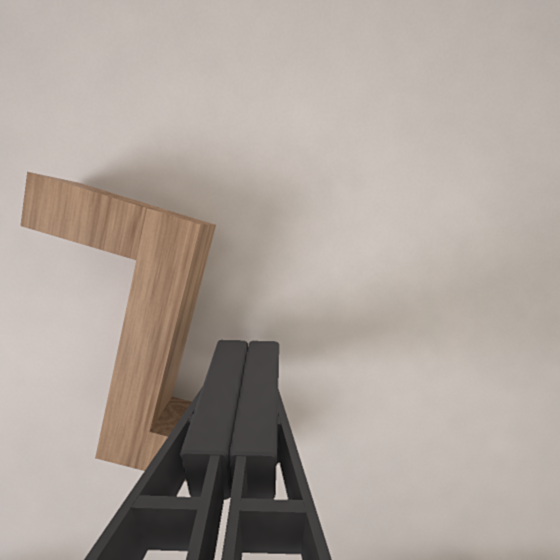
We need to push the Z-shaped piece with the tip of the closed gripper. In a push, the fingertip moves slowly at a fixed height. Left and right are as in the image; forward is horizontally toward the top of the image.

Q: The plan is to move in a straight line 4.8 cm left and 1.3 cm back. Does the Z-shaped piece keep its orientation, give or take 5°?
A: No.

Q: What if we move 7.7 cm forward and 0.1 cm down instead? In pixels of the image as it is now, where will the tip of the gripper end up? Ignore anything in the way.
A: (244, 125)

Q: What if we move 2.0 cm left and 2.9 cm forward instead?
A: (187, 280)
